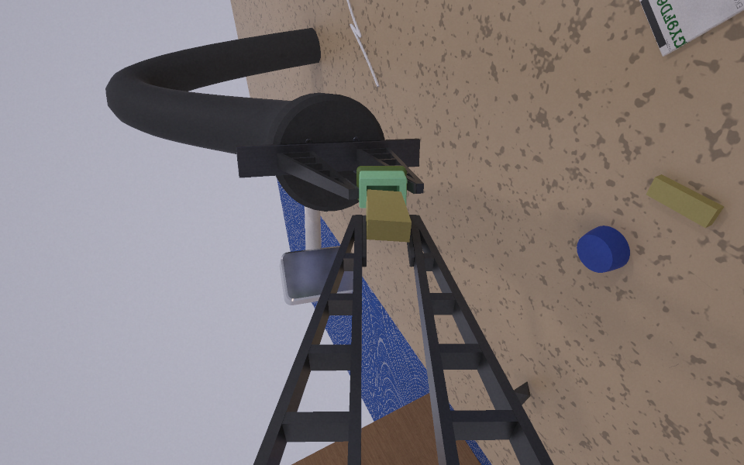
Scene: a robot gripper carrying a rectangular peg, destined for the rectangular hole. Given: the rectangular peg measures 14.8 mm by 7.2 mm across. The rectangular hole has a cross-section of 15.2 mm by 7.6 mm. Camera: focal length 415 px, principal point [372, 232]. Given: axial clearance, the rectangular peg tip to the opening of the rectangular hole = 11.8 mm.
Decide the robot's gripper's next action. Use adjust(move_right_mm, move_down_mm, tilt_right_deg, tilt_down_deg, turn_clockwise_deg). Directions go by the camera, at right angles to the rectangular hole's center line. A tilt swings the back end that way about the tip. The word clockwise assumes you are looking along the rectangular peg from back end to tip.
adjust(0.2, 0.7, 0, 0, -4)
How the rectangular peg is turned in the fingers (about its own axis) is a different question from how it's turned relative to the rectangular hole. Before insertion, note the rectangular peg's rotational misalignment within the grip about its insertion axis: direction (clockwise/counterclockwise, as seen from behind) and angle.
Clockwise, 4°
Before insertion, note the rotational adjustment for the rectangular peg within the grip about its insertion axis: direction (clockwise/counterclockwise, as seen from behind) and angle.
Counterclockwise, 4°
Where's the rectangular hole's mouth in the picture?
[382, 193]
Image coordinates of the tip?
[383, 198]
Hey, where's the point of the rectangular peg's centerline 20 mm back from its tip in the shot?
[385, 211]
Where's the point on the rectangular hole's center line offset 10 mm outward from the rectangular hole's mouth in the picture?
[383, 199]
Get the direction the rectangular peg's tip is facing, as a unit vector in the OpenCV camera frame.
[-0.02, -0.34, 0.94]
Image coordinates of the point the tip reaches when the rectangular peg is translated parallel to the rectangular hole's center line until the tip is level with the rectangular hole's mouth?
[382, 191]
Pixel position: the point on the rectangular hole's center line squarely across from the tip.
[384, 200]
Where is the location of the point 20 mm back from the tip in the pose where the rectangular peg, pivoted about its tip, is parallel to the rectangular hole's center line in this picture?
[385, 211]
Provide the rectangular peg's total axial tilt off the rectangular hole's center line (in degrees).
0
